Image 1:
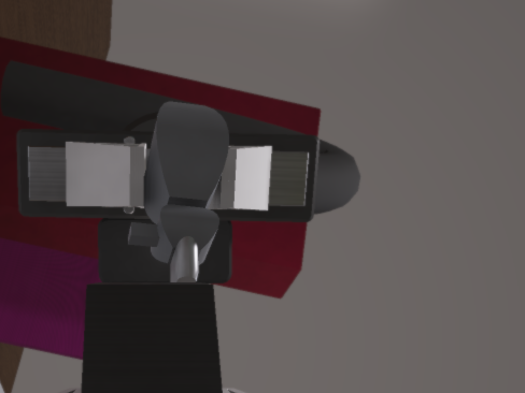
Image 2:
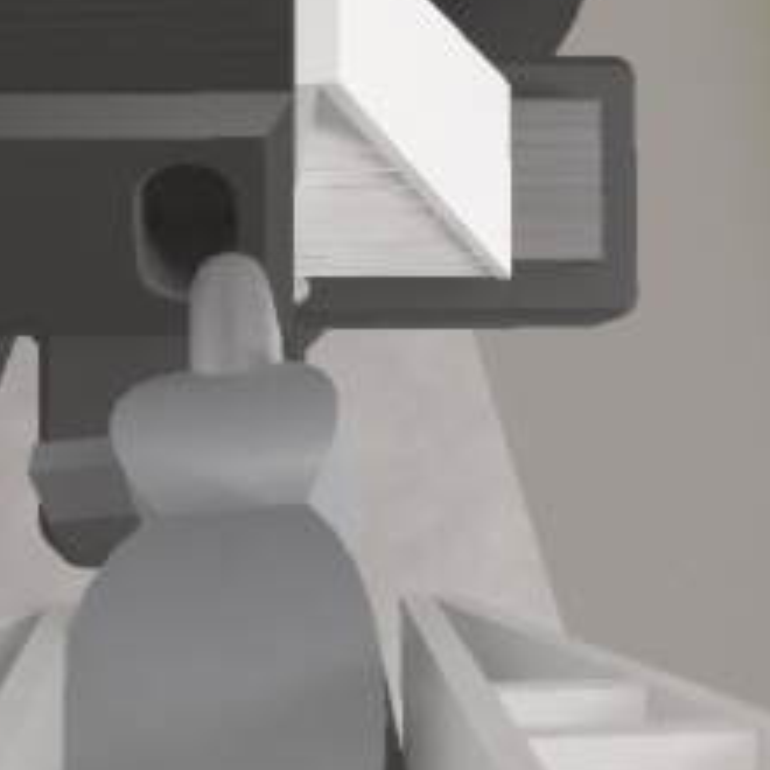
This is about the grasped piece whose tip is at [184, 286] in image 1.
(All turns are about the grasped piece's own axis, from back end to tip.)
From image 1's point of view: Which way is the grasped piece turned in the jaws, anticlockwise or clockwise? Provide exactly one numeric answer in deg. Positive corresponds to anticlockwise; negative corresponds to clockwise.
-8
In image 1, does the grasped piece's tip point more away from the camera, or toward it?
toward
